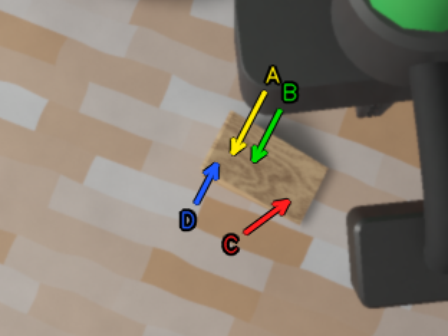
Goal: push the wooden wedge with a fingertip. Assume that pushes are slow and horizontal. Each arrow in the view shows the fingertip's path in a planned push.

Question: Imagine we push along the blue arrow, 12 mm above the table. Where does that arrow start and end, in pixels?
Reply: From [196, 202] to [216, 165]

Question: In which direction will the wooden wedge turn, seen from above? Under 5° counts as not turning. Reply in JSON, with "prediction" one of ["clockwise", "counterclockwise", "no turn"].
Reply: {"prediction": "clockwise"}
